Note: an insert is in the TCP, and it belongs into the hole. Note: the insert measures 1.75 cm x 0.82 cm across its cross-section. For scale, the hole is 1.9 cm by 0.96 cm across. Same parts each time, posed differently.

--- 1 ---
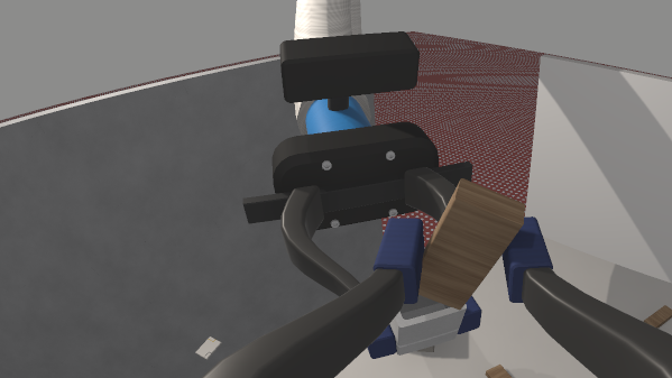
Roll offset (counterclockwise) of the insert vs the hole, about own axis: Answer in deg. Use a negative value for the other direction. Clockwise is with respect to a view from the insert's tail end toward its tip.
-36
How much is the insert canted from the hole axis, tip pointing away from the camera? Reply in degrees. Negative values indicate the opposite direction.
-7
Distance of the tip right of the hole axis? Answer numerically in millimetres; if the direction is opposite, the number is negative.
2.5
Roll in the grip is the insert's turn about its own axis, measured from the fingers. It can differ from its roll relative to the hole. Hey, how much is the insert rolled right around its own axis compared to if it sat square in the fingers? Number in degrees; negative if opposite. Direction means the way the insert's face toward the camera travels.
-11

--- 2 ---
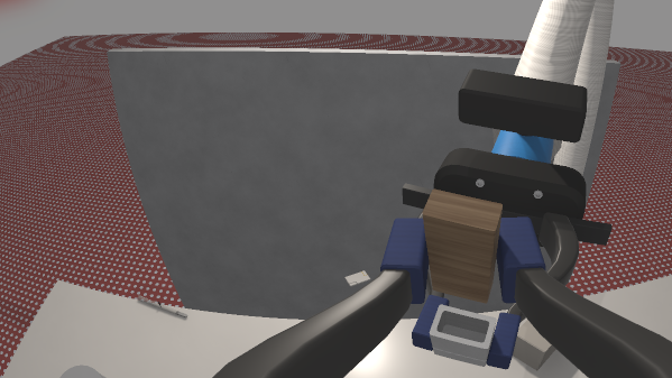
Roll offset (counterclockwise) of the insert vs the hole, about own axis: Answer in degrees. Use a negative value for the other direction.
0
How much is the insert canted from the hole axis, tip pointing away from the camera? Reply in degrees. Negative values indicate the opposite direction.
0
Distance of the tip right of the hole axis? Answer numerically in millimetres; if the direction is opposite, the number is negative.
0.1
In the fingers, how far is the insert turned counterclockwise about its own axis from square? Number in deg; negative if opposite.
-16

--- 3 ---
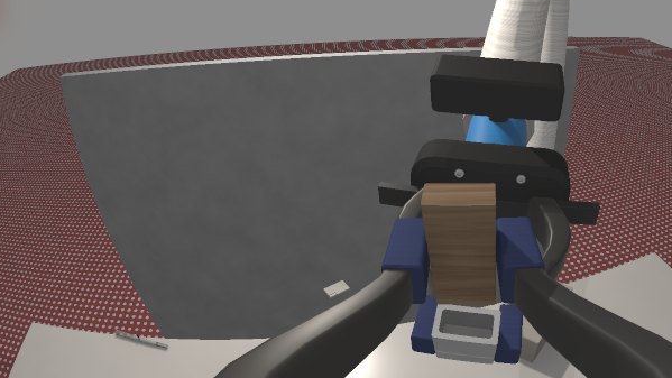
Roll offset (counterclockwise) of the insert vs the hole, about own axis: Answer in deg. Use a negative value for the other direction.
6
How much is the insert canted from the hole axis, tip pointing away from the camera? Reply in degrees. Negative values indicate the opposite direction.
-11
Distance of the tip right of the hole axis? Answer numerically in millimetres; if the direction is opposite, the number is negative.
-0.1
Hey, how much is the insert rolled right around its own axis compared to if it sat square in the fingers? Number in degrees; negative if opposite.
-3

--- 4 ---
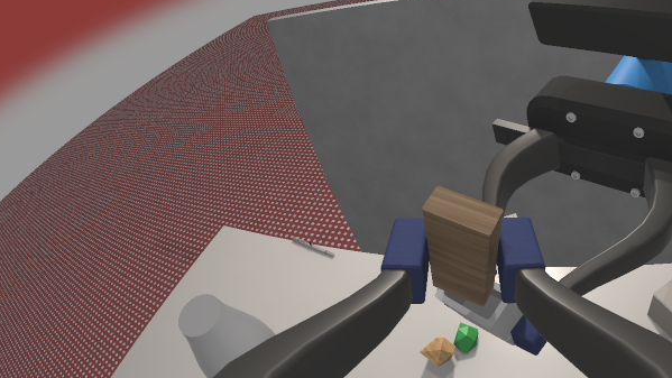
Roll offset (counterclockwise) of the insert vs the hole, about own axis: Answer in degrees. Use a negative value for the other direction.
11
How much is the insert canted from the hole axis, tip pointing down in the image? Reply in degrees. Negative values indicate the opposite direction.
5
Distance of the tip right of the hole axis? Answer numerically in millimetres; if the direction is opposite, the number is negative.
-1.9
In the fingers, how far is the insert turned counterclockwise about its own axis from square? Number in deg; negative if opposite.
-26
